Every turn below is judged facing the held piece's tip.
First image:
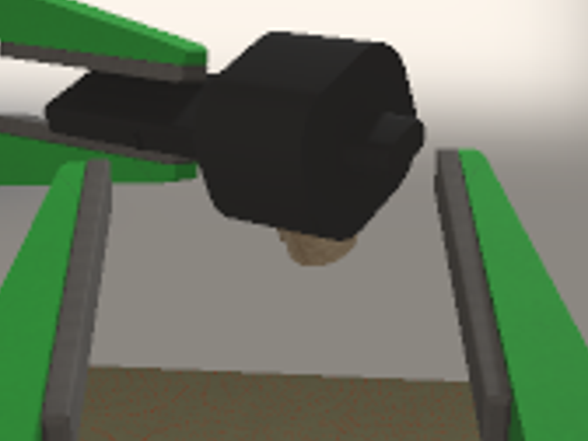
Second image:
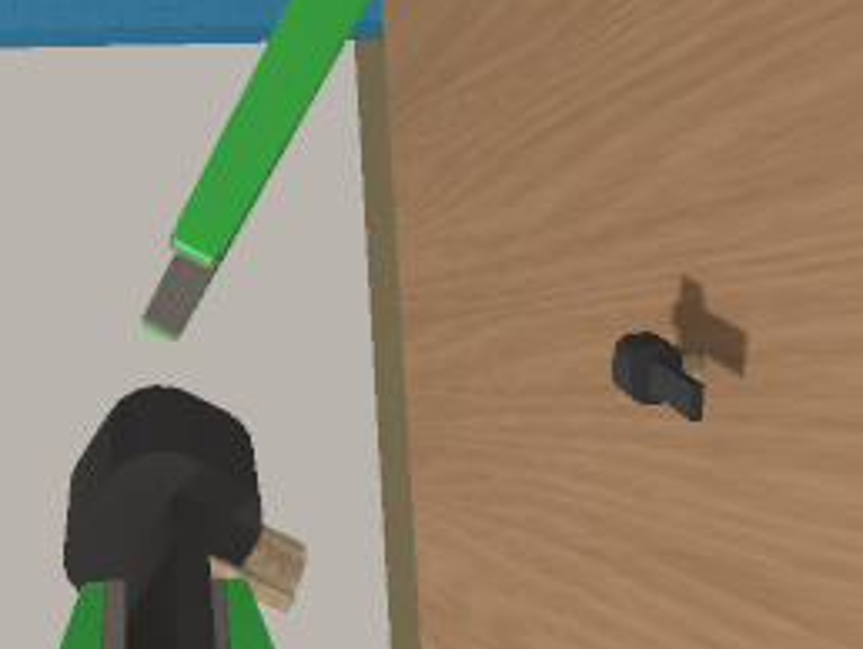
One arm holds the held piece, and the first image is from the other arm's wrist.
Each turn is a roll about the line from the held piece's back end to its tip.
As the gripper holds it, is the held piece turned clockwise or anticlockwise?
anticlockwise
